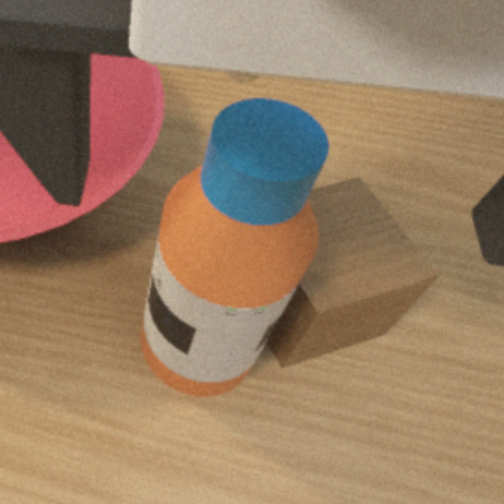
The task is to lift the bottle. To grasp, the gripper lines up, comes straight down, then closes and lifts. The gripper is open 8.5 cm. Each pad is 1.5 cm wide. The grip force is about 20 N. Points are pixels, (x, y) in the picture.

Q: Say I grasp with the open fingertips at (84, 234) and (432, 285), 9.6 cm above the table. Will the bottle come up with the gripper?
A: No.
